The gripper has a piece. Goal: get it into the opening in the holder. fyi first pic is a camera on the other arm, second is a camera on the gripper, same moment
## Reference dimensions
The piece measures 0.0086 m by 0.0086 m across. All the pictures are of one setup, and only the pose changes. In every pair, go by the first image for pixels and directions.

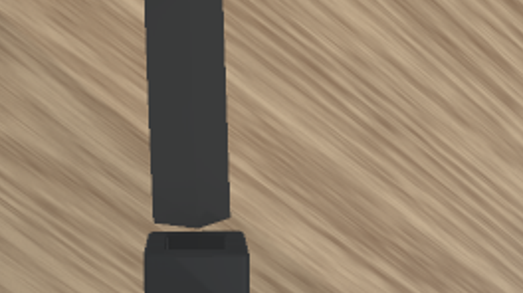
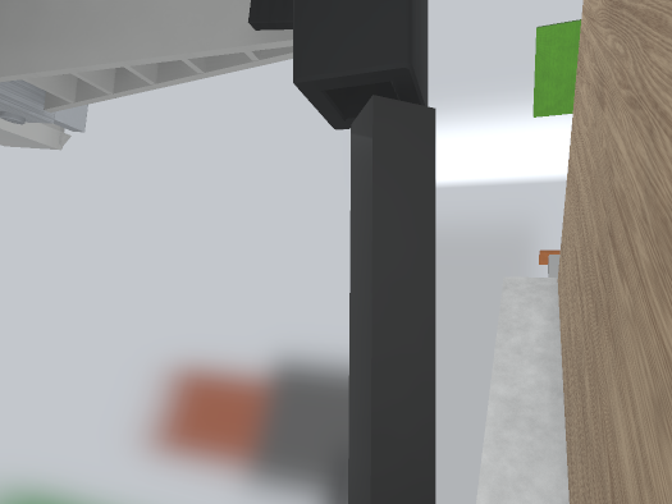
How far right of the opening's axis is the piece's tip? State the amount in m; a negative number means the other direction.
-0.0006
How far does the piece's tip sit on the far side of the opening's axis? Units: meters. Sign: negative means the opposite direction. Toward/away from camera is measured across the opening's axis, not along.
0.0037
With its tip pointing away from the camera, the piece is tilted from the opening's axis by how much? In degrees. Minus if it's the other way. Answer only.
0
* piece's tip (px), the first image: (192, 220)
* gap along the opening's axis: 0.0025 m

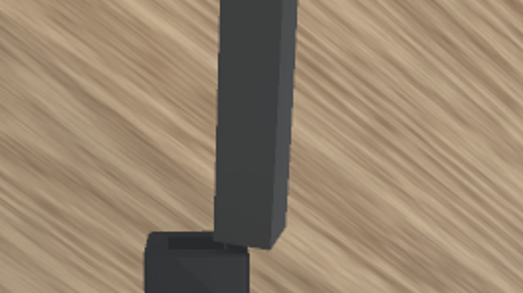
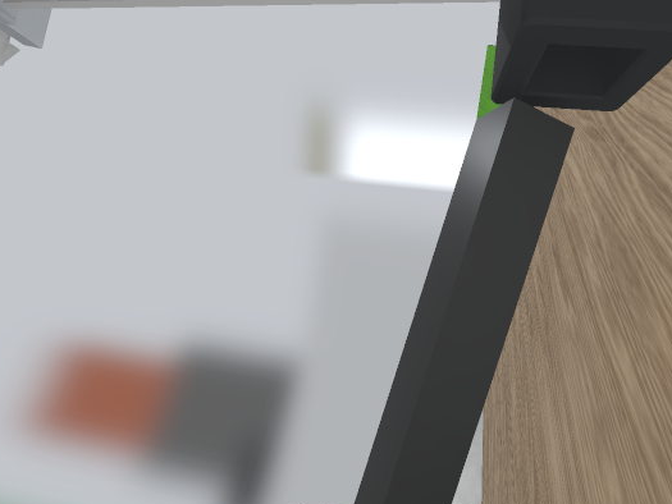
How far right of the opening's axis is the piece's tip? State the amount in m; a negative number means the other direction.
0.0081
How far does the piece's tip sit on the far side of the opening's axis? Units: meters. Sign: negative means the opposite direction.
-0.0030
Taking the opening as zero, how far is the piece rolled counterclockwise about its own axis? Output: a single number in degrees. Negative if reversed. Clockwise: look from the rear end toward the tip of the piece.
-21
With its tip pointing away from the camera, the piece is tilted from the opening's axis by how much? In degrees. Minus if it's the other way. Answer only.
12
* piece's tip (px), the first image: (250, 234)
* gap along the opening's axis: 0.0019 m

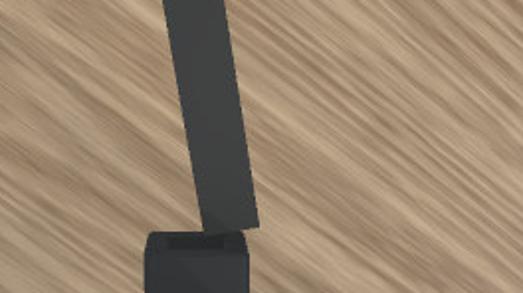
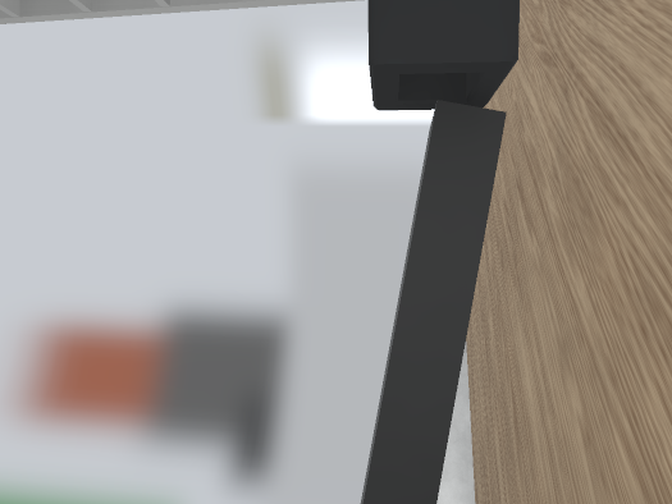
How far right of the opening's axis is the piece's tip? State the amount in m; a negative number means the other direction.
0.0053
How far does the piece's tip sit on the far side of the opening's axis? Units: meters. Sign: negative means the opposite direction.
0.0046
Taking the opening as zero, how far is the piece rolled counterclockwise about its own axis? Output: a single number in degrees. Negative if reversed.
0
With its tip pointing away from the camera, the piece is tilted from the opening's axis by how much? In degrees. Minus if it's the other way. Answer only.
11
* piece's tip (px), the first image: (230, 220)
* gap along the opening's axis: 0.0022 m

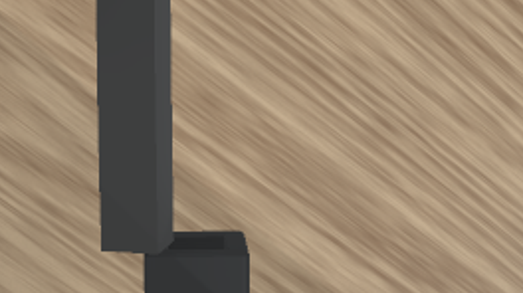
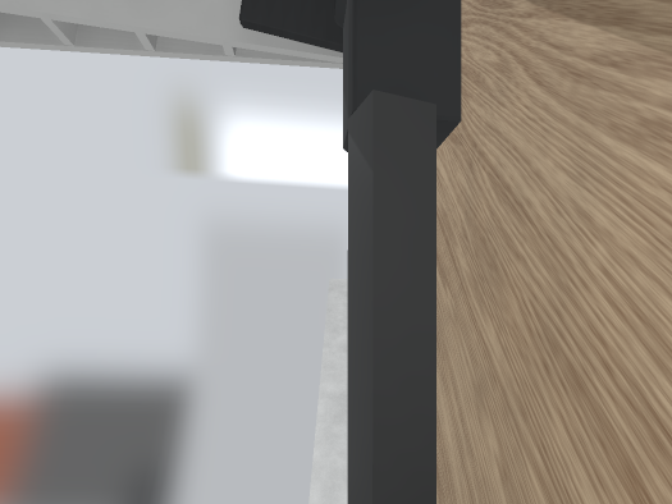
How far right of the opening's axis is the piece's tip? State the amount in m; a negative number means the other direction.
-0.0087
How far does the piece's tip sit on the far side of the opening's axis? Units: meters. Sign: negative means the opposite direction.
-0.0026
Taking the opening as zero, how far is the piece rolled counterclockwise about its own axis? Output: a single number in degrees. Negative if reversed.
-14
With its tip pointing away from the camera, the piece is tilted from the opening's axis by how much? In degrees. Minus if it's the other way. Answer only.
0
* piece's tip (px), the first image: (138, 245)
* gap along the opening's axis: 0.0001 m
